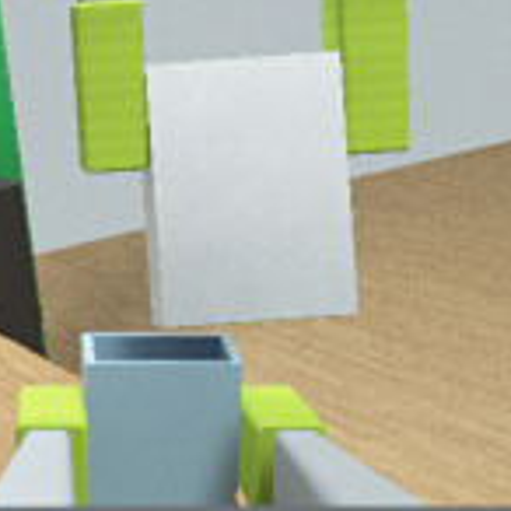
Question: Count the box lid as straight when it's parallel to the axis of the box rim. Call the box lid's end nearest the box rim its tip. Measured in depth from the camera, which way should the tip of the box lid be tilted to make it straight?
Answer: Away from the camera
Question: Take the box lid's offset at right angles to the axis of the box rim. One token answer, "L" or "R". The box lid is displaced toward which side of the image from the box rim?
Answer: R
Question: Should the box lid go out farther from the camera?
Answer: No
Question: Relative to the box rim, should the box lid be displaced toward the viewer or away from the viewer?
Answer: Toward the viewer
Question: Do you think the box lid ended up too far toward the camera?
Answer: No
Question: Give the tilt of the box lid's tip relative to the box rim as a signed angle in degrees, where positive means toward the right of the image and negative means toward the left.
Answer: +6°
